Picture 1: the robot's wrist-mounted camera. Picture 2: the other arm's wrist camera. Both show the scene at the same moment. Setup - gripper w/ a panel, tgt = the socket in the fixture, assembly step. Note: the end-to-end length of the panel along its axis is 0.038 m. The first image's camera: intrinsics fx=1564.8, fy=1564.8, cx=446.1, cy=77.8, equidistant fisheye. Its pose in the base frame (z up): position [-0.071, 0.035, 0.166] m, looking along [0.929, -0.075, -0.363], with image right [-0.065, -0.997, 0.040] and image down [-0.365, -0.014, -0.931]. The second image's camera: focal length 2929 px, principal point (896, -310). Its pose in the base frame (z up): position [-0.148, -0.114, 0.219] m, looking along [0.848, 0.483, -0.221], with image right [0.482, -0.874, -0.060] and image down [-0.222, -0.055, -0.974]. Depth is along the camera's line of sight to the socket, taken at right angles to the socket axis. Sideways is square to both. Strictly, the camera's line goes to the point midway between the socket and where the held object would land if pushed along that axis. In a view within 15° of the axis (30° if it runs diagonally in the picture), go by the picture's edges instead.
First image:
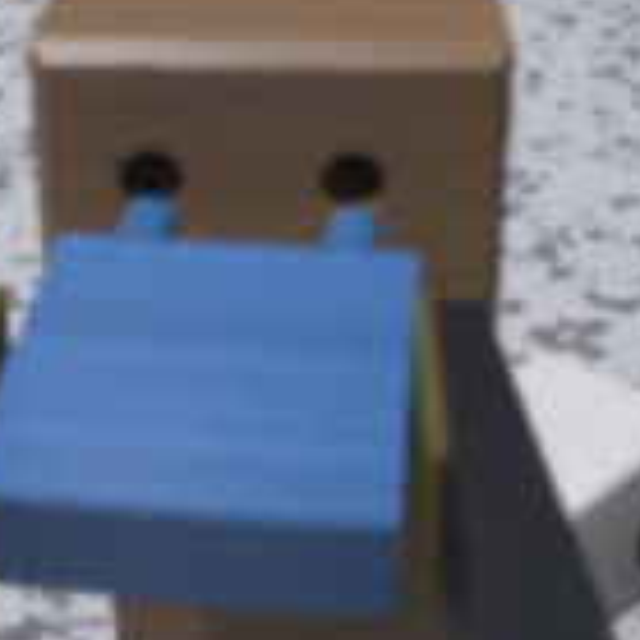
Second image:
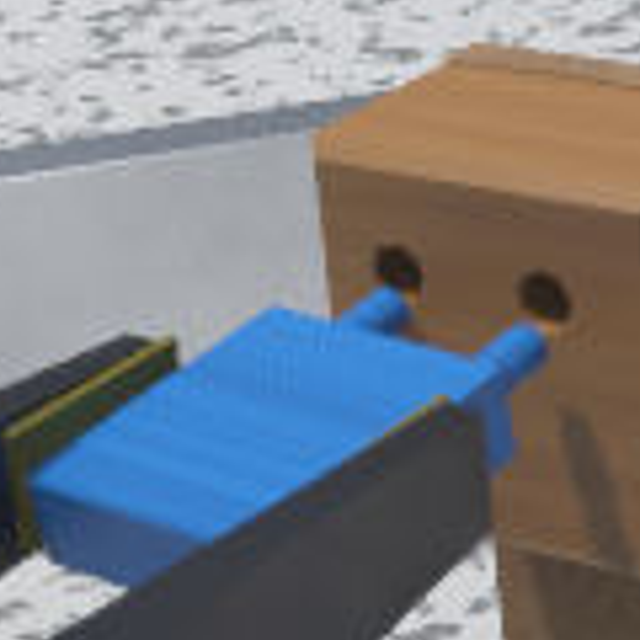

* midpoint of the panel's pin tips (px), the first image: (253, 221)
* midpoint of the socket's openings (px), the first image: (252, 183)
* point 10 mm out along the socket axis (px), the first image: (245, 241)
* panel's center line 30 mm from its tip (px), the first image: (195, 476)
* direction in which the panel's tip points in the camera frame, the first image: [0.02, -0.47, 0.88]
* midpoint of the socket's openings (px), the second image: (469, 288)
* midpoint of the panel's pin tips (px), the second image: (464, 323)
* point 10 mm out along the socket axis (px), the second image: (398, 334)
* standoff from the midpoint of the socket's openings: 1.3 mm
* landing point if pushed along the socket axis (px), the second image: (473, 317)
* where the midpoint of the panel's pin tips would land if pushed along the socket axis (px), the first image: (254, 214)

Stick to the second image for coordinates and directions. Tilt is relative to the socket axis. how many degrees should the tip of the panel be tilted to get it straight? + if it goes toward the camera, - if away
-7.7°

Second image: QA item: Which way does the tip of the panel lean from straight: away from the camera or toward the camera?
The tip leans 7.7° toward the camera.

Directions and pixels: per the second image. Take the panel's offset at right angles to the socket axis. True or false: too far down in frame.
True

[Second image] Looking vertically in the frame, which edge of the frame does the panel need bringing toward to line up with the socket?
The top edge

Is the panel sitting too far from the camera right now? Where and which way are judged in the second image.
Yes

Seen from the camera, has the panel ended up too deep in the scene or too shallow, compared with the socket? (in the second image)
Too deep

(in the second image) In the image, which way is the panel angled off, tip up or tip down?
Tip up

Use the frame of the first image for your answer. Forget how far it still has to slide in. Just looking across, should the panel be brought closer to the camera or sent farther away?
closer
